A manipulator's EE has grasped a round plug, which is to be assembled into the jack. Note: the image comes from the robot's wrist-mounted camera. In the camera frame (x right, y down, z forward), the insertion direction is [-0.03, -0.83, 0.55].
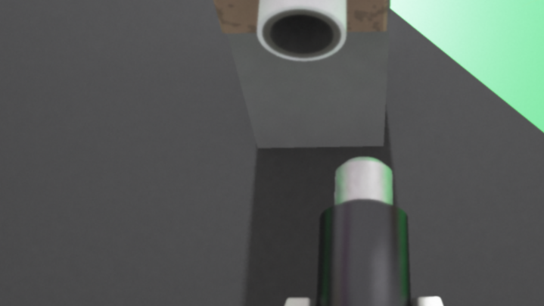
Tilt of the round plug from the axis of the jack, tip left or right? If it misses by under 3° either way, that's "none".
none
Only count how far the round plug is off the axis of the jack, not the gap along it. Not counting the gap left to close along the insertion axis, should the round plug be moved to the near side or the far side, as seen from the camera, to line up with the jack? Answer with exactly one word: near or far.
near
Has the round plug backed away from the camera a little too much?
Yes
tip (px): [363, 166]
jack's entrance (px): [301, 34]
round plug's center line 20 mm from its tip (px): [363, 243]
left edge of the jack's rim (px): [269, 34]
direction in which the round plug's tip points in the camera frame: [-0.01, -0.83, 0.55]
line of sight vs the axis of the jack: 51.8°
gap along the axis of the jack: 18 mm
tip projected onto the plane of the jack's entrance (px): [362, 105]
